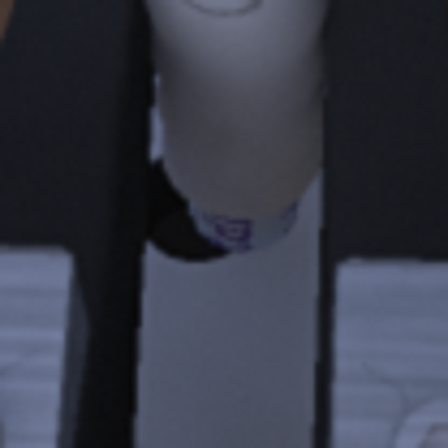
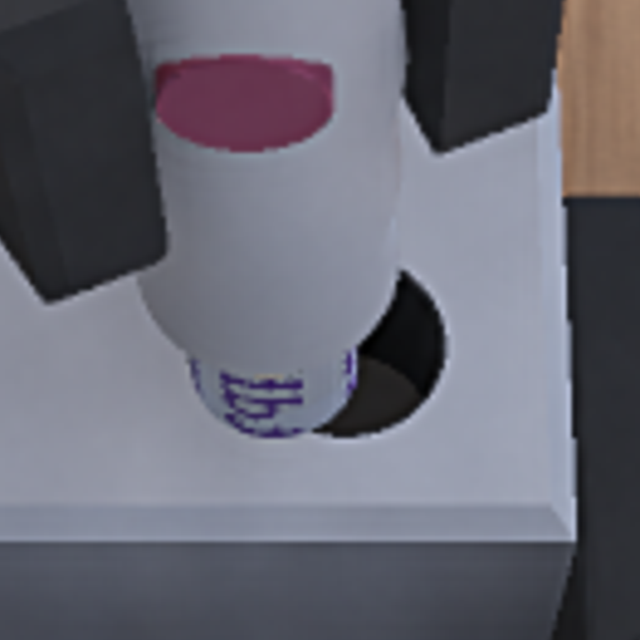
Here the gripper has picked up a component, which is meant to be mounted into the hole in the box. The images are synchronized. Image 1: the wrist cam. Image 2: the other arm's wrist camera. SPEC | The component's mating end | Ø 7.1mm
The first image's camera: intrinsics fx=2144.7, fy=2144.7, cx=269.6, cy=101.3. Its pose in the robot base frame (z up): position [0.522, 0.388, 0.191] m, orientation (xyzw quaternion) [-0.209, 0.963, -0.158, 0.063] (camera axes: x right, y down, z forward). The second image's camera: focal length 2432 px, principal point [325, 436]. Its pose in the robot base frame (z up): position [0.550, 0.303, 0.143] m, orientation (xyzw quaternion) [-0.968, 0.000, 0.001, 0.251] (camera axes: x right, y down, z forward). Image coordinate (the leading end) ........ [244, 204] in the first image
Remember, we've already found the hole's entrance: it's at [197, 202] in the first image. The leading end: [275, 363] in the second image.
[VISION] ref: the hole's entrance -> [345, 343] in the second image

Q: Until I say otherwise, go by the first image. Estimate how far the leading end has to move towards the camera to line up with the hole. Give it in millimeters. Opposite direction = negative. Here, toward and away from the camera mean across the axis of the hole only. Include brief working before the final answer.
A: The first image: leading end at [244, 204], hole at [197, 202]
The second image: leading end at [275, 363], hole at [345, 343]
Let g be the gap along the axis, d the offset away from the first image's camera, and s the offset to the right in the first image
s ≈ 3.1 mm
In the first image it looks -0.4 mm out along the axis: 0.38 g + 0.92 d - 0.03 s = -0.4
In the second image it looks -0.9 mm out along the axis: 0.42 g - 0.78 d - 0.47 s = -0.9
Solving: g = 0.4 mm, d = -0.5 mm
Answer: -0.5

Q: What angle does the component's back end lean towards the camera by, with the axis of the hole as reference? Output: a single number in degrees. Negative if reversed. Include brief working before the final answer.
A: If it were straight, the component would be seen about 22° from end-on
It's seen about 22° from end-on
Its back end leans 22 - 22 = 0°
Answer: 0
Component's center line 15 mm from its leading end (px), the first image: [241, 109]
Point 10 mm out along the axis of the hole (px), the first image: [190, 141]
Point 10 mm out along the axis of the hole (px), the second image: [347, 233]
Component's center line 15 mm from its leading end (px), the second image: [262, 192]
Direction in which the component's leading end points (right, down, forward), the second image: [0.01, 0.39, 0.92]
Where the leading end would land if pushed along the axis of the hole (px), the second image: [275, 367]
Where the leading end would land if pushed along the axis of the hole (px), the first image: [244, 206]
